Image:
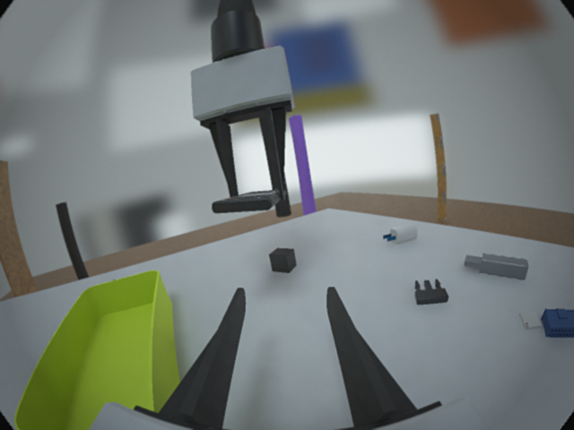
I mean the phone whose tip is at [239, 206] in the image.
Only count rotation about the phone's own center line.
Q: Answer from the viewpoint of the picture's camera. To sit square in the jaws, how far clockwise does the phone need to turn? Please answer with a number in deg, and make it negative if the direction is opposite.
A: -5
